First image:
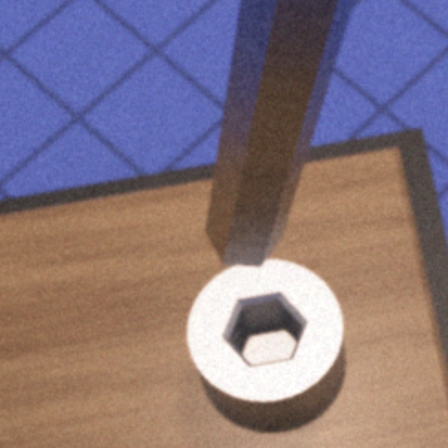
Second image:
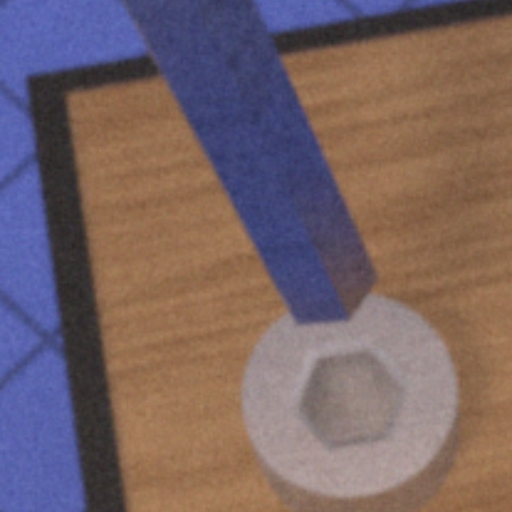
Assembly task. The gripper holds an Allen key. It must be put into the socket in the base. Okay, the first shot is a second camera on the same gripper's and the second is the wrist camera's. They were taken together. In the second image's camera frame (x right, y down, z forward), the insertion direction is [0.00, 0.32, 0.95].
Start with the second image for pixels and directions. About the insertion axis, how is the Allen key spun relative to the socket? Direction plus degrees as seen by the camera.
CW 11°

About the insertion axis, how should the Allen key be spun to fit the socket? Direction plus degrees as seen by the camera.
CCW 11°

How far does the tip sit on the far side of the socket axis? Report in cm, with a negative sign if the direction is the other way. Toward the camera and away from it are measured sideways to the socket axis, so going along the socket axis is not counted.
0.03

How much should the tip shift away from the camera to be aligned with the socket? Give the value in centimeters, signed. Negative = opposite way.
-0.03

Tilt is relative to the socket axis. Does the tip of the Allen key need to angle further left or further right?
Further left

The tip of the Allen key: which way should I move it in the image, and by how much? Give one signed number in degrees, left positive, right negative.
9°

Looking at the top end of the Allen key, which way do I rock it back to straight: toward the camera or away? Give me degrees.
Toward the camera, 12°

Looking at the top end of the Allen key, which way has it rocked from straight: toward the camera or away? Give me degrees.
Away from the camera, 12°
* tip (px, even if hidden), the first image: (243, 235)
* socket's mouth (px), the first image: (265, 329)
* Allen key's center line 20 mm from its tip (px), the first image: (260, 161)
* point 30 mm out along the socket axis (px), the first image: (232, 189)
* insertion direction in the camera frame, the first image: [0.00, 0.32, 0.95]
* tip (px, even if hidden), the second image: (327, 285)
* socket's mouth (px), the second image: (349, 393)
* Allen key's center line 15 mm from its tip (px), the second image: (266, 160)
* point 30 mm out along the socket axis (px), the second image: (318, 241)
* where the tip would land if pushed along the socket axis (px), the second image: (348, 389)
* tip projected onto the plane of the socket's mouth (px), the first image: (265, 331)
